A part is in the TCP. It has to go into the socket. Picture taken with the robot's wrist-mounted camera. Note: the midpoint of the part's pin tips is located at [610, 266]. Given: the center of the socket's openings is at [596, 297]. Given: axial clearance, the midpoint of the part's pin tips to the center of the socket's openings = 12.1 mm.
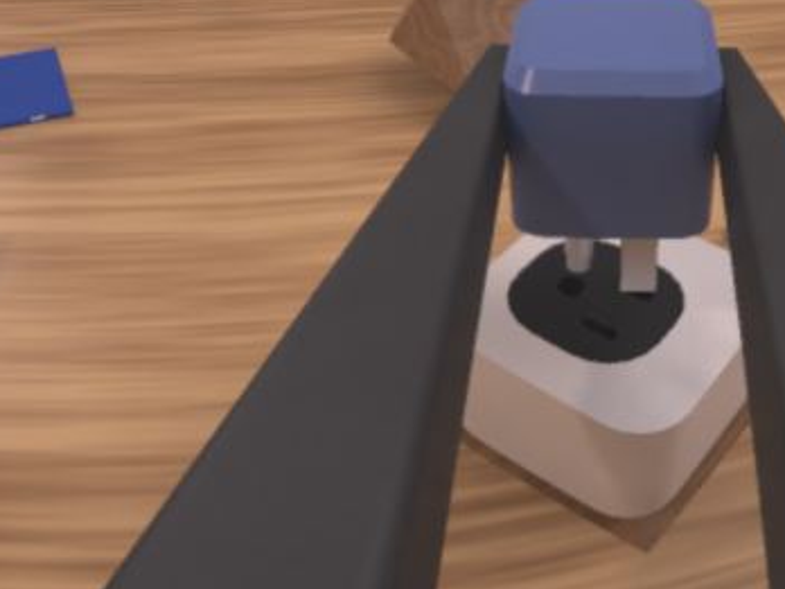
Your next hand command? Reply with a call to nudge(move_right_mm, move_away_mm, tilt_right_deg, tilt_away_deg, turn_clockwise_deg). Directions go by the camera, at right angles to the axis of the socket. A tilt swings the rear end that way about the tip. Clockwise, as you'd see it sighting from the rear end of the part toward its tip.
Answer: nudge(-2.2, 3.0, 2, -2, 33)
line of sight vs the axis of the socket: 43°
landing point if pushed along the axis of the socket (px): [606, 309]
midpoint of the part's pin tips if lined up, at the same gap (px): [599, 254]
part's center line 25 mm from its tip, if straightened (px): [617, 164]
